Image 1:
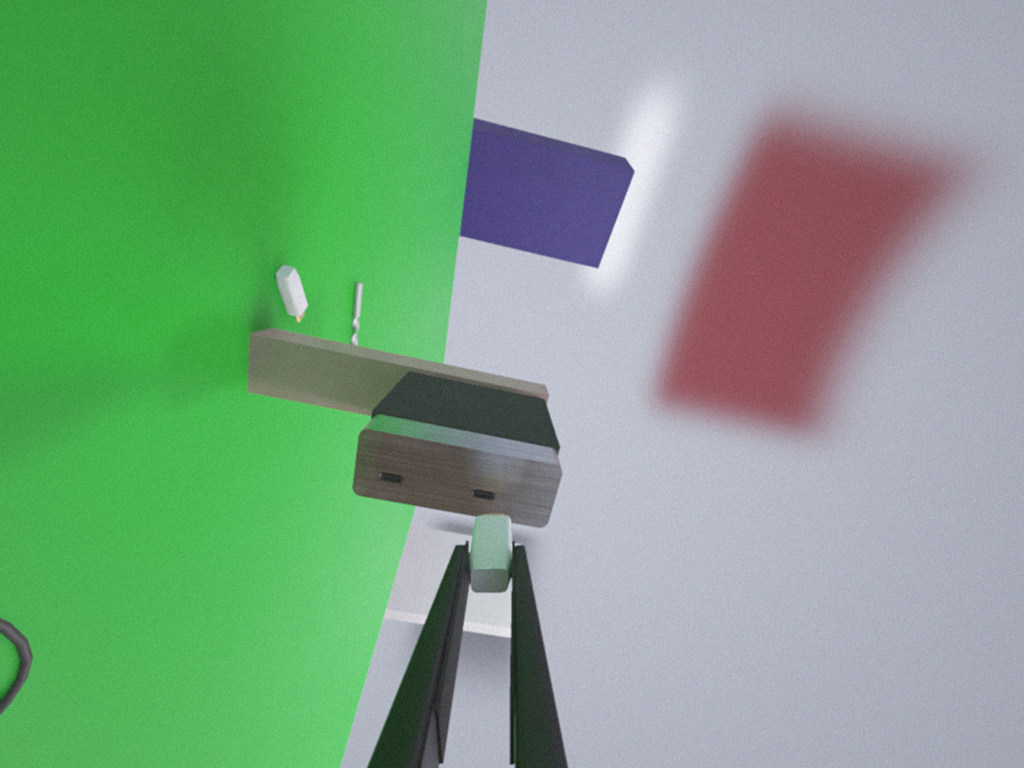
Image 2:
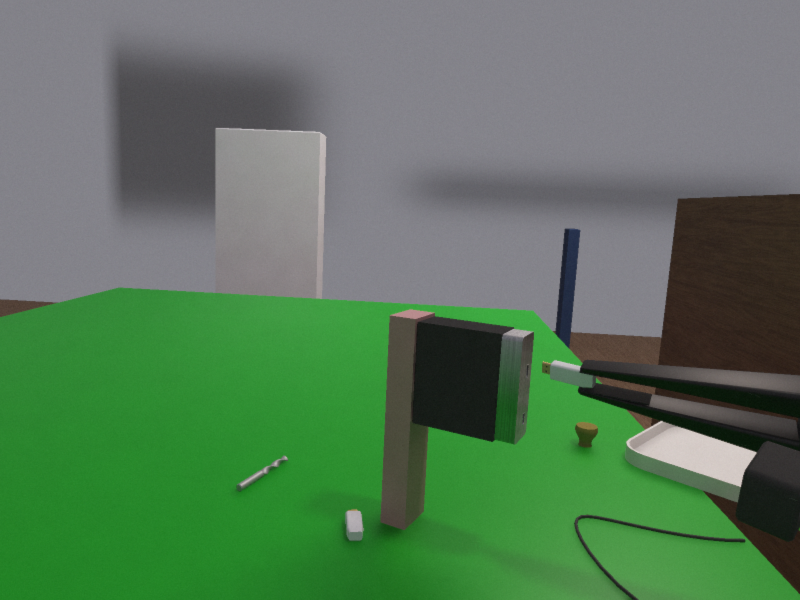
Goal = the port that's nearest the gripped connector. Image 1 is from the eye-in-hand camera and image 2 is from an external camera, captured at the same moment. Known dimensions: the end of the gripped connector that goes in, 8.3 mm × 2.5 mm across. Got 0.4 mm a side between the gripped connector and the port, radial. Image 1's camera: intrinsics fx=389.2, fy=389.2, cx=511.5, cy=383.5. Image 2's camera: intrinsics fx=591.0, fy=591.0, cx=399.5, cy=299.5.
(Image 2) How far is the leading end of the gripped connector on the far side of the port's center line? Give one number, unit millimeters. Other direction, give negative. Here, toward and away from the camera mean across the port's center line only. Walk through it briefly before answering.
Image 2: leading end at [542, 367], port at [527, 371]
Image 1: leading end at [493, 516], port at [483, 494]
Let g be the gap along the axis, d the offset away from image 2's camera, and s the offset downward in image 2
s ≈ -4.6 mm
In image 2 it looks 9.7 mm out along the axis: 0.97 g + 0.25 d = 9.7
In image 1 it looks 7.2 mm out along the axis: 0.54 g + 0.78 d - 0.32 s = 7.2
Solving: g = 9.9 mm, d = 0.5 mm
So: +0.5

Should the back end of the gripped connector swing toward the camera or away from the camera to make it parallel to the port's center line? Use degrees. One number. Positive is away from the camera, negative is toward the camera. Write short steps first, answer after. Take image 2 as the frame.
If it were straight, the gripped connector would be seen about 77° from end-on
It's seen about 69° from end-on
Its back end leans 77 - 69 = 8° toward the camera, so its leading end points away from the camera
So: +8

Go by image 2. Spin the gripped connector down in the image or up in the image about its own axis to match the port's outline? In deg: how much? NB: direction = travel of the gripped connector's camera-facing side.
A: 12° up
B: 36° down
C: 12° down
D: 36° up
A

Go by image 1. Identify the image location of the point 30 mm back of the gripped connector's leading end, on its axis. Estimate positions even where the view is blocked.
[490, 567]

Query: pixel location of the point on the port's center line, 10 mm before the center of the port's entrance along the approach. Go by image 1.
[482, 510]

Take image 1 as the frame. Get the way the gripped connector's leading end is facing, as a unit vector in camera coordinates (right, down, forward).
[-0.02, -0.13, 0.99]

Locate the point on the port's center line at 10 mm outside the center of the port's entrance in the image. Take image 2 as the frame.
[541, 373]

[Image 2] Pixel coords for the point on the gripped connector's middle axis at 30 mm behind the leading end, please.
[585, 377]

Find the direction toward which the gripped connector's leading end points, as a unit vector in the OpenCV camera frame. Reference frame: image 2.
[-0.80, -0.17, 0.58]

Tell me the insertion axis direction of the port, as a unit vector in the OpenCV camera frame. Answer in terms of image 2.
[-0.88, -0.11, 0.46]

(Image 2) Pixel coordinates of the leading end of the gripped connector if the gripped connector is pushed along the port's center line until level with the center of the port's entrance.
[528, 364]

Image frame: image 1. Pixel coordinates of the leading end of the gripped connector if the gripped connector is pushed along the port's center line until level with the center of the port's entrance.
[494, 500]

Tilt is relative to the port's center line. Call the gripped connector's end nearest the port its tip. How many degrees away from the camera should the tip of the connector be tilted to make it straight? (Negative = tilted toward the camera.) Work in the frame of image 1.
-9°

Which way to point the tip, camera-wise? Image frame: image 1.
Toward the camera.
